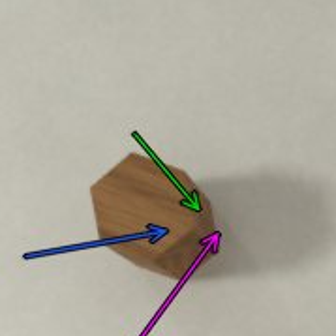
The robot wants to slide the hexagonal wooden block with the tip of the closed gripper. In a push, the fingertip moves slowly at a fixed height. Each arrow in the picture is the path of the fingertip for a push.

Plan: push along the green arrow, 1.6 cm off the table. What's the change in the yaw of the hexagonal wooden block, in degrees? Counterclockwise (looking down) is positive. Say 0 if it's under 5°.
-52
